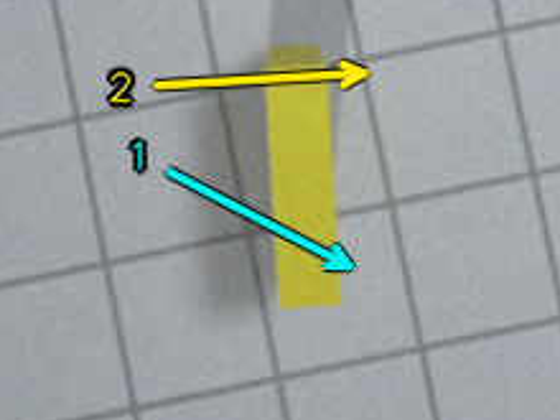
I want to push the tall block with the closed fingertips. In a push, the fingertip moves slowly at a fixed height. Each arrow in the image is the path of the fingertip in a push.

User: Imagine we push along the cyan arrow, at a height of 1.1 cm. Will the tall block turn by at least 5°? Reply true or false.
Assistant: true
